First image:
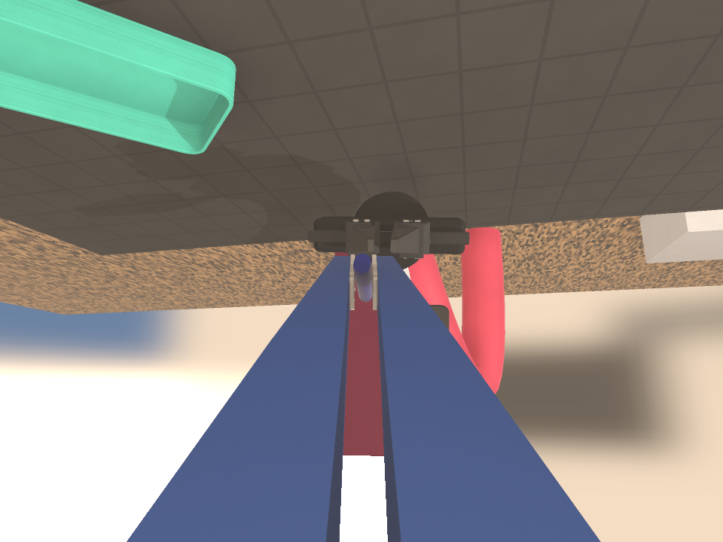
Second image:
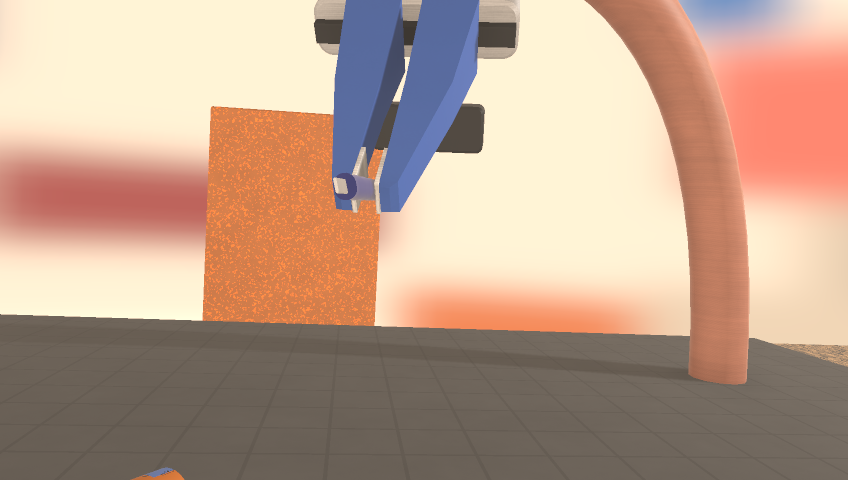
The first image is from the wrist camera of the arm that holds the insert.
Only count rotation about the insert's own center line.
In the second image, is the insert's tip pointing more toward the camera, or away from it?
toward
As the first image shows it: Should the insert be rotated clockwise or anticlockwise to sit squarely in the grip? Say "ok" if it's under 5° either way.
anticlockwise
